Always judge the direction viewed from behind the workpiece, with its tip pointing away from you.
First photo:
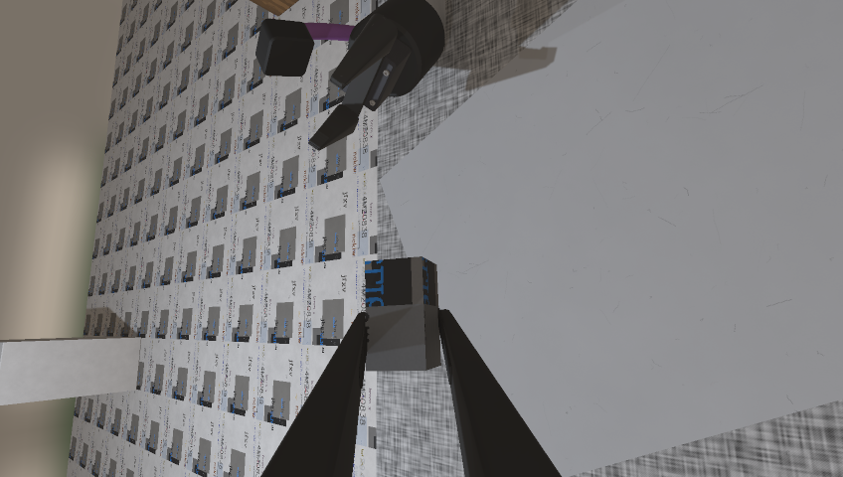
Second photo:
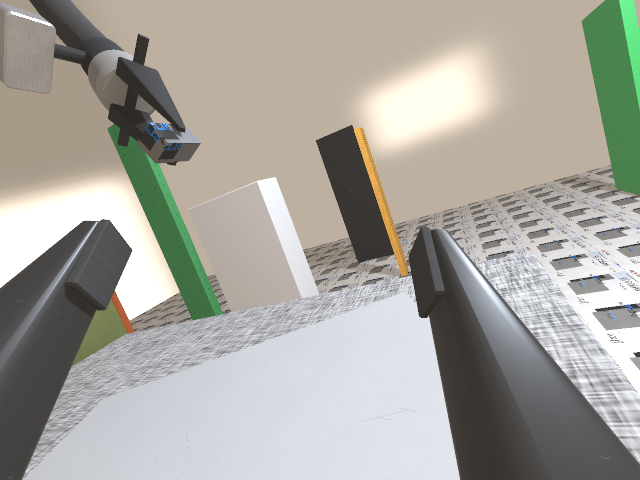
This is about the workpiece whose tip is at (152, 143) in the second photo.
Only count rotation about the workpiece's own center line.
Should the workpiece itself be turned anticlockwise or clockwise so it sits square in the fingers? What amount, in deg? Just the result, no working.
Clockwise, 18 deg

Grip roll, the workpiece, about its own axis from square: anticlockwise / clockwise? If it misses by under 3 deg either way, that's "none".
Anticlockwise
